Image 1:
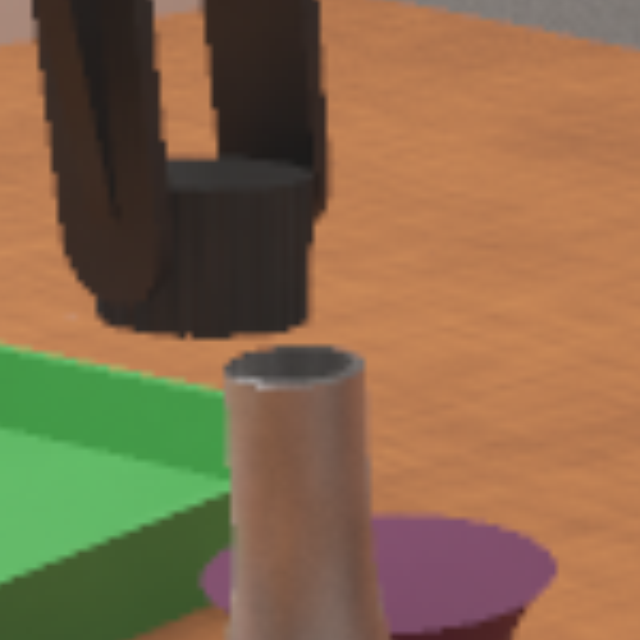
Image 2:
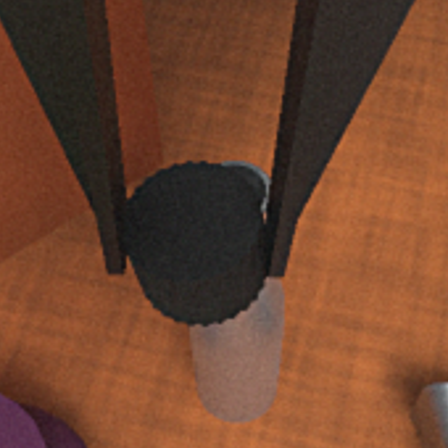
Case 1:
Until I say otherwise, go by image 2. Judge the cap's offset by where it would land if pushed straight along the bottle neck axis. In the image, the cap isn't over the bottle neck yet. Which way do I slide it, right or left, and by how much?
Right, 5.3 mm

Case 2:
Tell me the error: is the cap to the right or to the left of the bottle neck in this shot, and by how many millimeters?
To the left, 5.3 millimeters

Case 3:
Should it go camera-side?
No.

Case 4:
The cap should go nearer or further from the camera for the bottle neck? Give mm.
Further, 14.7 mm.

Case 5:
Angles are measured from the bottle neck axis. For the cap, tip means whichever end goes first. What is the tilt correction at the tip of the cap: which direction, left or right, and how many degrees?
Left, 5.6°
